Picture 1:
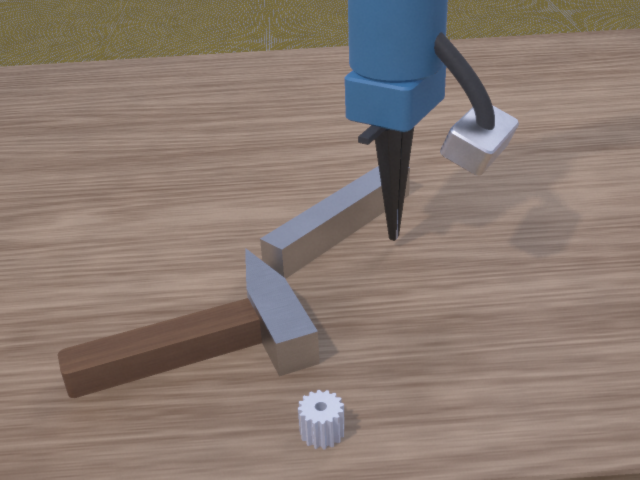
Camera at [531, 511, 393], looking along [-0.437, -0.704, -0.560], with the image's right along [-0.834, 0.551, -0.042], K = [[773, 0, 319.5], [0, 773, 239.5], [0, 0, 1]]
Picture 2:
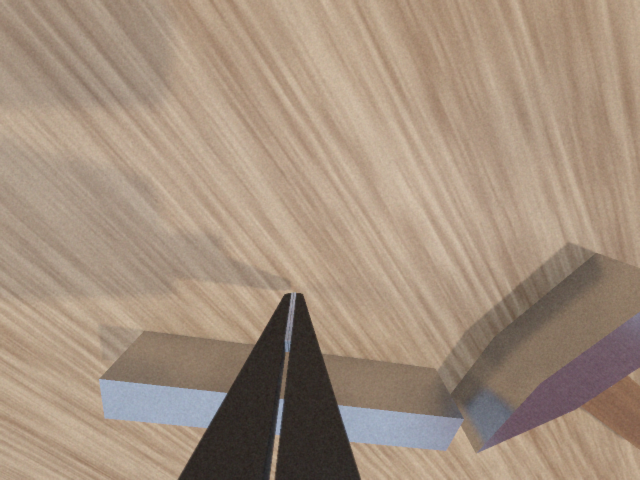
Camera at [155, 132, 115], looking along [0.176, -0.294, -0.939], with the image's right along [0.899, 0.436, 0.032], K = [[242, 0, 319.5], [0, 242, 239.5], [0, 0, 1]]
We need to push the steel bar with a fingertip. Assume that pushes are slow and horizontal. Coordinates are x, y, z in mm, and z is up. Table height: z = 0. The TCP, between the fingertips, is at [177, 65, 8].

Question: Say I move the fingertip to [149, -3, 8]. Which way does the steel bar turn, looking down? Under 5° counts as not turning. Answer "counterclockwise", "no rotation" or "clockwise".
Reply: counterclockwise

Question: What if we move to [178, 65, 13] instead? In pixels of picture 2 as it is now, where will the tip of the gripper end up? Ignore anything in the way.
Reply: [294, 302]

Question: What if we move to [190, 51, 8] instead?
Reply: [306, 325]

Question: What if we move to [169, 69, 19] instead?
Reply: [279, 296]

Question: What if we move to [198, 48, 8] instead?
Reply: [317, 334]
